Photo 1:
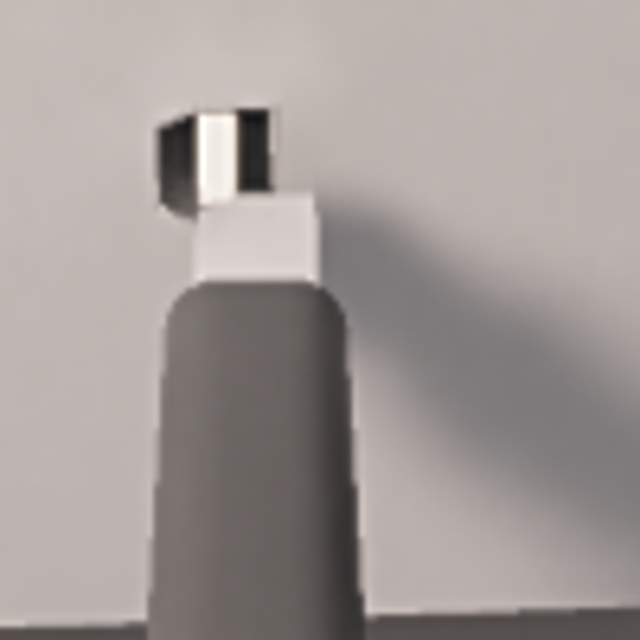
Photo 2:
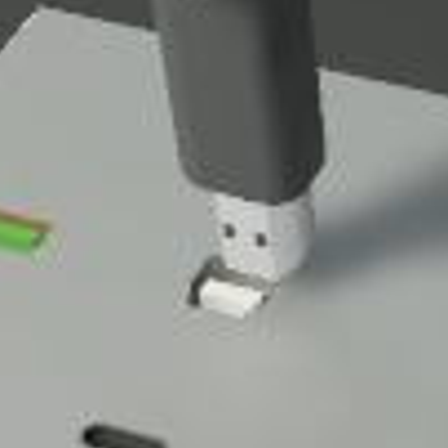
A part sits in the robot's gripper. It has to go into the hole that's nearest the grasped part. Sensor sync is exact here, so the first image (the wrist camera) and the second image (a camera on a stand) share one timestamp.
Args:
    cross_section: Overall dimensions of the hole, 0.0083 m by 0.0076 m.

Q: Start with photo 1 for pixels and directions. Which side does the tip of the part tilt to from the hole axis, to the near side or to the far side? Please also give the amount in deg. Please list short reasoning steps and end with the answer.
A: Tip at (256, 246)
30 mm back along its center line: (256, 597)
If it were straight, that would be at (282, 581)
The difference has a component of 14.7 px to the far side
At about 16.35 px/mm, that's 14.7 / 16.35 = 0.9 mm
Its rear end leans asin(0.9 / 30) = 2° that way, so its tip points to the near side
=> 2° to the near side

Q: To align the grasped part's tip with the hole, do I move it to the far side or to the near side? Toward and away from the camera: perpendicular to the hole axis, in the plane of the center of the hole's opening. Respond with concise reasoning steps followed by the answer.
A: Photo 1: tip at (256, 246), hole at (217, 165)
Photo 2: tip at (266, 252), hole at (230, 287)
Let g be the gap along the axis, d the offset away from photo 1's camera, and s the offset to the right in photo 1
s ≈ 2.1 mm
In photo 1 it looks 5.1 mm out along the axis: 0.52 g + 0.86 d - 0.01 s = 5.1
In photo 2 it looks 3.0 mm out along the axis: 0.74 g - 0.33 d + 0.58 s = 3.0
Solving: g = 4.0 mm, d = 3.5 mm
=> Near side

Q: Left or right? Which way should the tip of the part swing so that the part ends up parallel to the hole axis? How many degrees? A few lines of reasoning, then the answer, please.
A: Tip at (256, 246)
30 mm back along its center line: (256, 597)
If it were straight, that would be at (282, 581)
The difference has a component of 27.1 px left
At about 19.65 px/mm, that's 27.1 / 19.65 = 1.4 mm
Its rear end leans asin(1.4 / 30) = 3° that way, so its tip points right
=> 3° left

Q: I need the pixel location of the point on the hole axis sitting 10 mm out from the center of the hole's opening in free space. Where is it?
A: (222, 254)

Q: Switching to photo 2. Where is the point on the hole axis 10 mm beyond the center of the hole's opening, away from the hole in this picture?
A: (218, 213)

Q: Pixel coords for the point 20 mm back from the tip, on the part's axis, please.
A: (246, 102)

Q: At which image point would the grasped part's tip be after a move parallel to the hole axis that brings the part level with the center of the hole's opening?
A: (270, 280)

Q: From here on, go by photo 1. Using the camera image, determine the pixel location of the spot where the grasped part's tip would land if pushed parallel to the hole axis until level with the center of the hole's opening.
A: (253, 212)

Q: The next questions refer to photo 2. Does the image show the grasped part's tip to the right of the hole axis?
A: Yes
